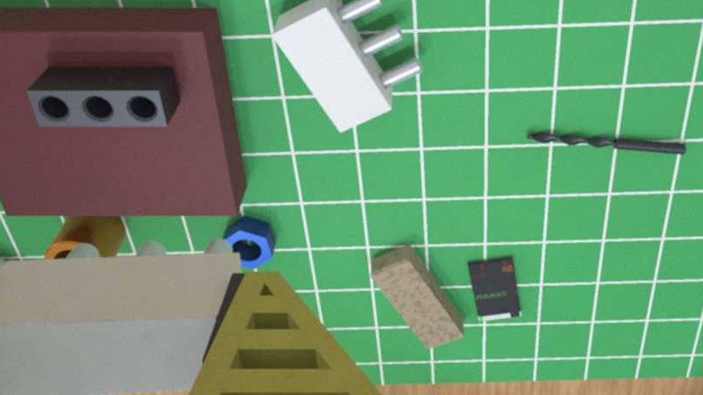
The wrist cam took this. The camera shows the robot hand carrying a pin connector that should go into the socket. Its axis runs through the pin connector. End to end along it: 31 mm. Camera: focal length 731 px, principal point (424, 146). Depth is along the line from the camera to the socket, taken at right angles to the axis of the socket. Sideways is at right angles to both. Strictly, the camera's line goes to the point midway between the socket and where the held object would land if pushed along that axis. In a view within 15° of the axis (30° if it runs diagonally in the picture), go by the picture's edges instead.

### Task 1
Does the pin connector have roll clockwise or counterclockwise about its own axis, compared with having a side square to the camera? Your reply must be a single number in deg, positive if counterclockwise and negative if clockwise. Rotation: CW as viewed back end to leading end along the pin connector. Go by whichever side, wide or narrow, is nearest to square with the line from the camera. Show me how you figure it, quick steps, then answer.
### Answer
Across its leading end, its midline runs from (73, 254) to (231, 249)
Square to the camera, that would run from (78, 216) to (223, 285)
So it's rolled about 33° counterclockwise
So: +33
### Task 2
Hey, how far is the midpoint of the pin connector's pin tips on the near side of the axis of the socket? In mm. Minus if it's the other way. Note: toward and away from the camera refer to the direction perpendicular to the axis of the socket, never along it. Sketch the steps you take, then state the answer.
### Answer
Leading end at (153, 252), socket at (97, 109)
Gap along the axis ≈ 70.3 mm
Pushed straight in, it lands at (235, 68)
Its miss has a component of 100.8 px to the near side
Scale that way ≈ 3.08 px/mm
Offset = 100.8 / 3.08 = 32.7 mm
So: +32.7
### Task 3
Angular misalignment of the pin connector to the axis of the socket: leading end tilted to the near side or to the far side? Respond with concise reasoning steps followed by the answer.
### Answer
Leading end at (153, 252)
30 mm back along its center line: (93, 355)
If it were straight, that would be at (91, 389)
The difference has a component of 28.8 px to the near side
At about 4.42 px/mm, that's 28.8 / 4.42 = 6.5 mm
Its back end leans asin(6.5 / 30) = 13° that way, so its leading end points to the far side
So: Far side
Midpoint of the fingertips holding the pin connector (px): (118, 305)
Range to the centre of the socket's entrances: 21.8 cm
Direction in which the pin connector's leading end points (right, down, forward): [-0.06, -0.36, 0.93]
